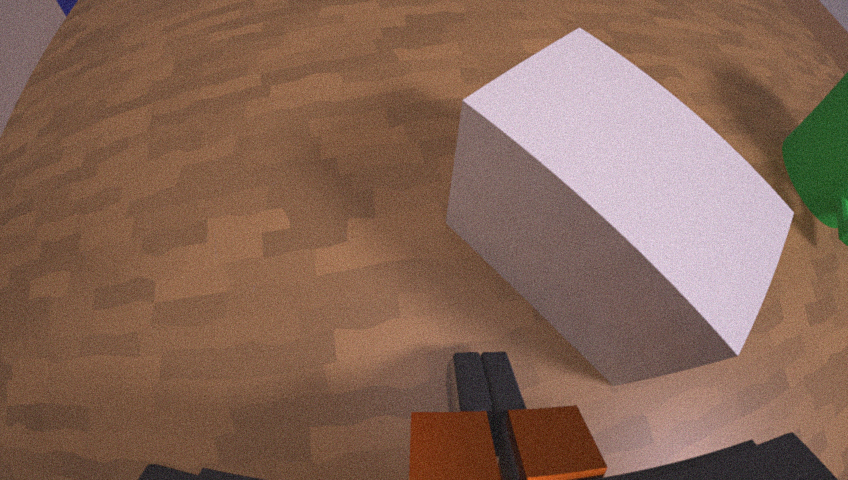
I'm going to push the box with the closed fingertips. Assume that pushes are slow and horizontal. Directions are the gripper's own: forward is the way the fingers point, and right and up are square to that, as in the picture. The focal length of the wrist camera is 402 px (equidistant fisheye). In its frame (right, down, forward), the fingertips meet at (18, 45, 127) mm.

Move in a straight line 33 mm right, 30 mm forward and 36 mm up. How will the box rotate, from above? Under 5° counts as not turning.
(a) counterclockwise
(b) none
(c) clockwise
c
